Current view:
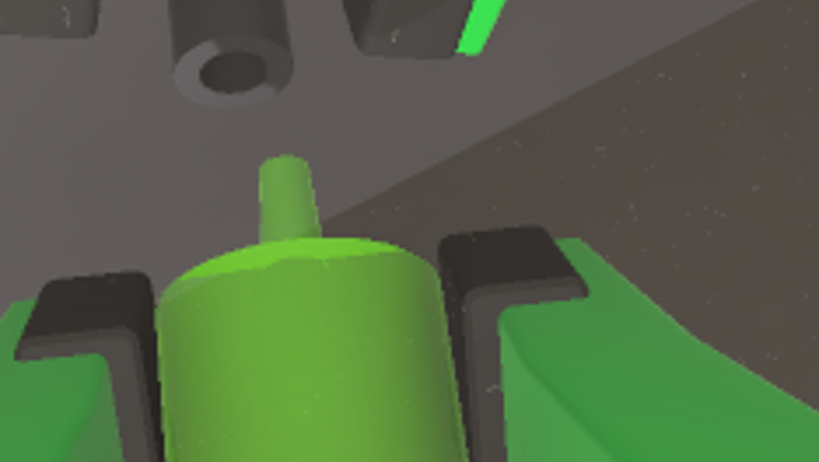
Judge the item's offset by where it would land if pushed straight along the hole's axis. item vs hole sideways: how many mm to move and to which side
2.9 mm, left

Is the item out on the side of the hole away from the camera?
Yes
